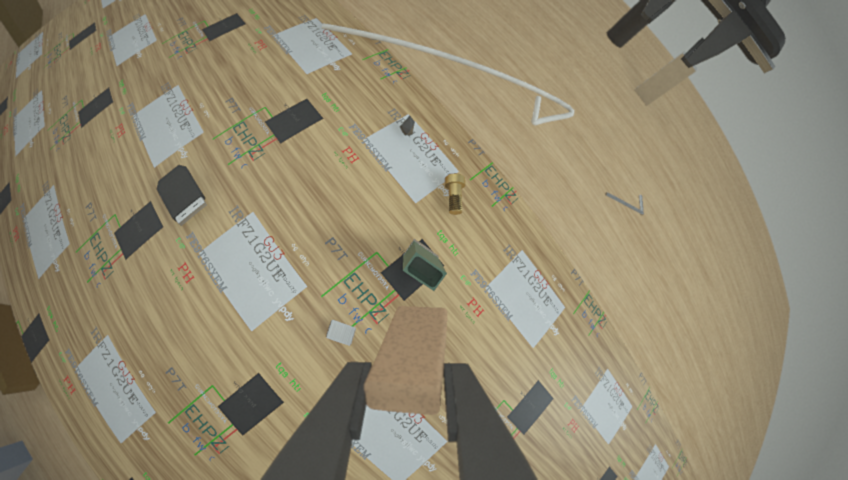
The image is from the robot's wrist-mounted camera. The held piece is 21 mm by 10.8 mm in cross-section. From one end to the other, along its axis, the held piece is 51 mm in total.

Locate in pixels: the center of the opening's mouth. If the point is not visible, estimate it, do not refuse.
[425, 272]
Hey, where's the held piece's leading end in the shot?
[421, 318]
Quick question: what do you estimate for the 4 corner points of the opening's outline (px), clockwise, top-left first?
[416, 254], [444, 274], [433, 289], [405, 269]
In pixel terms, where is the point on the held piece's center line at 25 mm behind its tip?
[414, 350]
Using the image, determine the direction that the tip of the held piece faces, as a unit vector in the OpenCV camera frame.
[0.10, -0.22, 0.97]
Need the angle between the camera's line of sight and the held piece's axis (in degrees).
27.3 degrees
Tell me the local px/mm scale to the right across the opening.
1.5
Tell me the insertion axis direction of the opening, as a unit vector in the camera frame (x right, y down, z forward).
[-0.05, -0.12, 0.99]
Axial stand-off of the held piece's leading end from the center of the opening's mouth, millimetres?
Unclear when looking along the axis: probably 65 to 88 mm. A look from the side would help.
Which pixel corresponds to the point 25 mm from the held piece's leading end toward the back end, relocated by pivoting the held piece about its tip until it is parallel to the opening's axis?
[425, 344]
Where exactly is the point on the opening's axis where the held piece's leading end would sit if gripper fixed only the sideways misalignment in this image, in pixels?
[436, 313]
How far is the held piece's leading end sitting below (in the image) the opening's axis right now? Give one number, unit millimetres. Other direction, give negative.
+2.2
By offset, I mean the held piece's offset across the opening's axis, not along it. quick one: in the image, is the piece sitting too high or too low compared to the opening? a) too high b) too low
b
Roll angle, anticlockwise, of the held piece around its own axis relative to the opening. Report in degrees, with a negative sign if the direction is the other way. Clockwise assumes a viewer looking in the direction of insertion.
+35.3
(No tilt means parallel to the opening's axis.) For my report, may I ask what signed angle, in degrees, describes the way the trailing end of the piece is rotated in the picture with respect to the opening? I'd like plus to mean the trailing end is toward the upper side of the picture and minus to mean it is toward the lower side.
-6.2°
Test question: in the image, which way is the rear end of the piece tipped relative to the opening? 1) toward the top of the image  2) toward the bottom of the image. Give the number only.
2
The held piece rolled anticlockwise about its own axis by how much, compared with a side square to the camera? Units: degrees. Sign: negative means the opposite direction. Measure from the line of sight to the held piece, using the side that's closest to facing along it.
+12.1
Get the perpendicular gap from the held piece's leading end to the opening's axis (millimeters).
6.4 mm
